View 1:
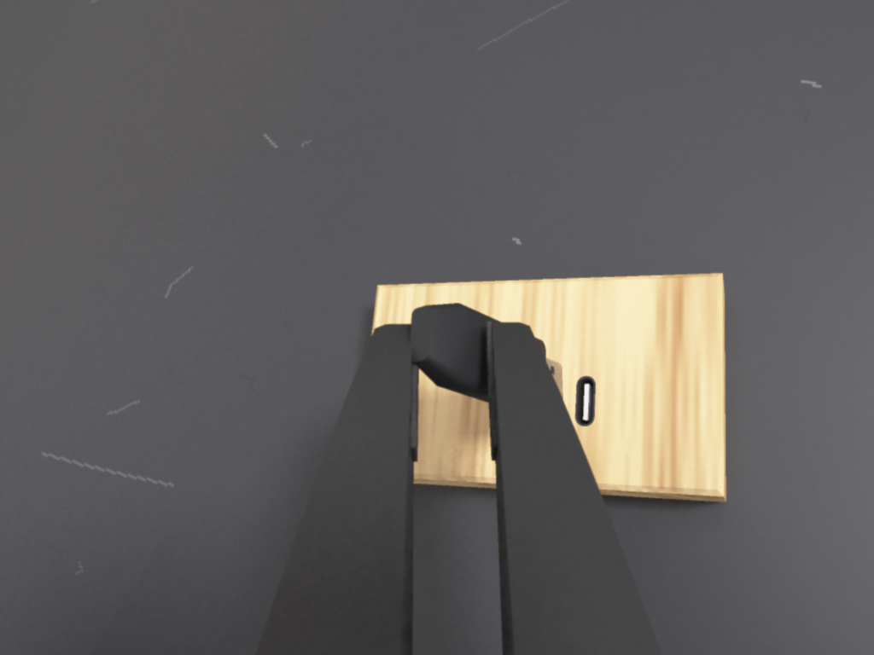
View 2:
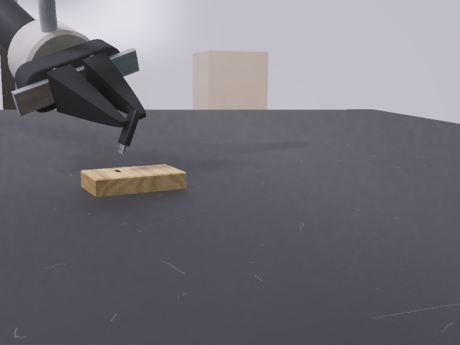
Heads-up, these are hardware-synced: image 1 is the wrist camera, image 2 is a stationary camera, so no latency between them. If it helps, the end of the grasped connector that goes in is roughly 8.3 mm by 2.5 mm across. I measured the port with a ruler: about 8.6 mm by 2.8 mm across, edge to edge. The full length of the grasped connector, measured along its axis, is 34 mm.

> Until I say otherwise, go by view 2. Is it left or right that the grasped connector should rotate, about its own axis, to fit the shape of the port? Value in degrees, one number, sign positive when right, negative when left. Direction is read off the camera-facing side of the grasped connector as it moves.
-6
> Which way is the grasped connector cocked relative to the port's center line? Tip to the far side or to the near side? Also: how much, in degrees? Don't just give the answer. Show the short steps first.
If it were straight, the grasped connector would be seen about 82° from end-on
It's seen about 88° from end-on
Its back end leans 88 - 82 = 6° to the far side, so its tip points to the near side
=> 6 degrees to the near side
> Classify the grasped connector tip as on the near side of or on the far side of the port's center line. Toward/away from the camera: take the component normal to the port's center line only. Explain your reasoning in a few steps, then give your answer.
View 2: tip at [120, 153], port at [117, 171]
View 1: tip at [557, 386], port at [585, 400]
Let g be the gap along the axis, d the offset away from view 2's camera, and s the offset to the right in view 2
s ≈ 2.1 mm
In view 2 it looks 13.1 mm out along the axis: 0.98 g + 0.18 d = 13.1
In view 1 it looks -1.7 mm across the axis (right is positive): -0.89 d - 0.45 s = -1.7
Solving: g = 13.2 mm, d = 0.8 mm
=> far side
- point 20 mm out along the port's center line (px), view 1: [562, 376]
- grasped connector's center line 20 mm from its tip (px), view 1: [483, 358]
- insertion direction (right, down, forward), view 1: [0.34, 0.28, 0.90]
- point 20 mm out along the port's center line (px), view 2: [117, 144]
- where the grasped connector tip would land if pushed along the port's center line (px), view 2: [120, 170]
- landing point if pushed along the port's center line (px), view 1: [573, 401]
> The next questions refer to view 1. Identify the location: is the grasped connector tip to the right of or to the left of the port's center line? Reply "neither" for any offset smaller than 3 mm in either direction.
neither
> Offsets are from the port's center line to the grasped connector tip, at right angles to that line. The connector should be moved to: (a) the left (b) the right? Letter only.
b
